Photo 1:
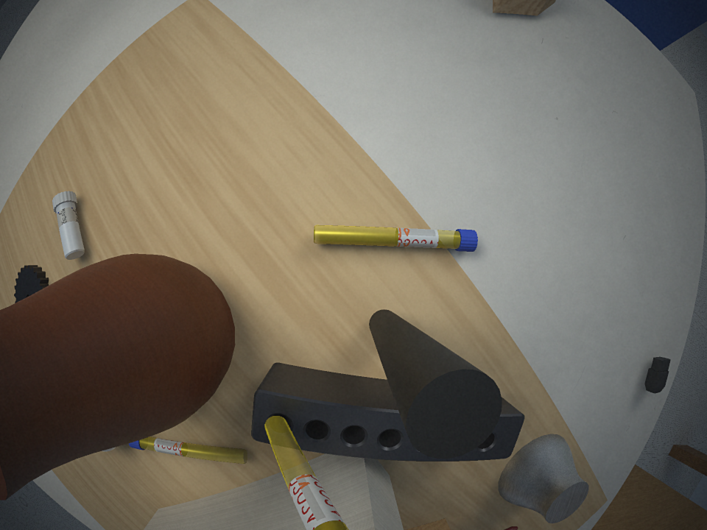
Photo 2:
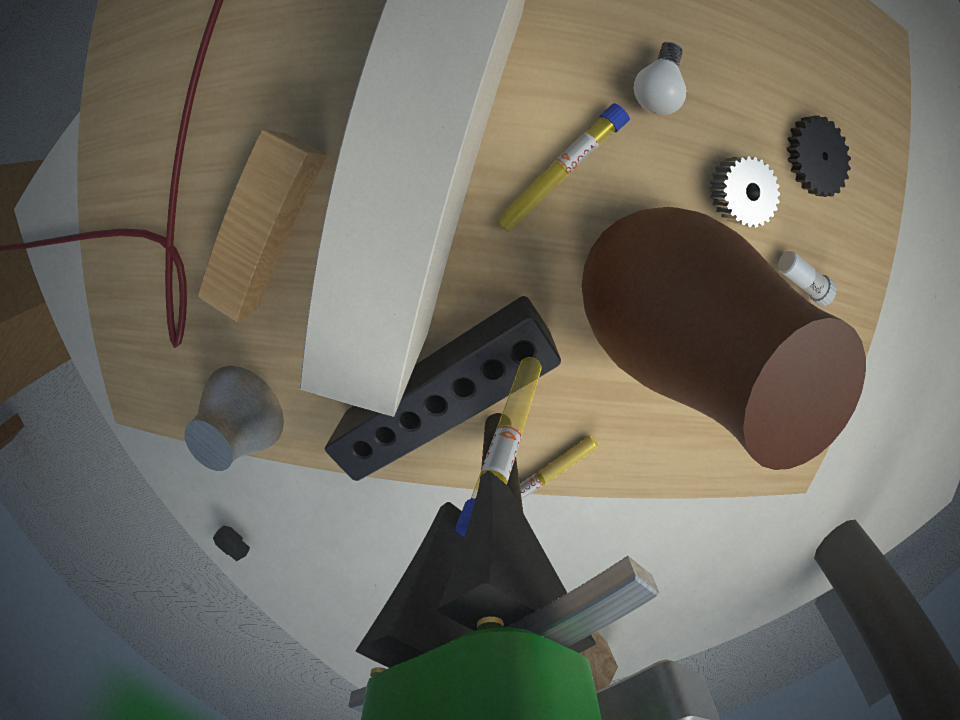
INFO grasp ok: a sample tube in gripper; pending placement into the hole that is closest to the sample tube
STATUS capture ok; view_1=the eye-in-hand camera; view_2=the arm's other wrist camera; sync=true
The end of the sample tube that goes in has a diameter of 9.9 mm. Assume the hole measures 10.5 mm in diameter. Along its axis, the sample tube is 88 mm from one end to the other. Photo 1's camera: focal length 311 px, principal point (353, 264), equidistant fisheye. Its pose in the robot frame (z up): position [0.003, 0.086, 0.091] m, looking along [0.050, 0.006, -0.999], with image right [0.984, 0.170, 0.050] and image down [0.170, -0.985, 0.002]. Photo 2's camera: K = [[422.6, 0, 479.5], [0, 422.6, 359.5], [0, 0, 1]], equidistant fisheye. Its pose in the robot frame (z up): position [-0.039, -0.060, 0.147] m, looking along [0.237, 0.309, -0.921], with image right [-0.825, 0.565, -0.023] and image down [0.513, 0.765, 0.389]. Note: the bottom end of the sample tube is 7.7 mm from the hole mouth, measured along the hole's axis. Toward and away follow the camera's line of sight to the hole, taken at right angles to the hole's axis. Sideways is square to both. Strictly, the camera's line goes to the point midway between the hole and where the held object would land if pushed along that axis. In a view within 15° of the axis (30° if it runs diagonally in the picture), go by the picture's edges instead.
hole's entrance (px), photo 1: (279, 424)
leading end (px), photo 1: (275, 424)
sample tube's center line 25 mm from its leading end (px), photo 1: (289, 455)
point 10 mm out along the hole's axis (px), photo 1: (275, 435)
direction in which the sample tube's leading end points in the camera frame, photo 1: [-0.41, 0.00, 0.91]
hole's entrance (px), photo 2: (523, 352)
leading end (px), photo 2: (531, 364)
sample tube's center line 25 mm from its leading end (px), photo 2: (519, 401)
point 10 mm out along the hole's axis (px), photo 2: (524, 360)
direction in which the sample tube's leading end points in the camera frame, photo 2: [0.29, -0.59, 0.75]
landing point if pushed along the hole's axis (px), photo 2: (529, 358)
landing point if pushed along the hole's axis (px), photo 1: (278, 416)
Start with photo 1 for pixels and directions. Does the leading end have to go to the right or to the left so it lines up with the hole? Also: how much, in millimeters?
1.7 mm right
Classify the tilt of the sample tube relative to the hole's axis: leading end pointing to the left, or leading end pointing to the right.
left
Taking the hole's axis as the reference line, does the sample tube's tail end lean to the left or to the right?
right
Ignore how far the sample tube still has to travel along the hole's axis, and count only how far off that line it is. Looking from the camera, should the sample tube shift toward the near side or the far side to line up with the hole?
Far side
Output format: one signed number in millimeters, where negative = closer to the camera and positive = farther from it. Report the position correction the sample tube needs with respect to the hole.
4.0
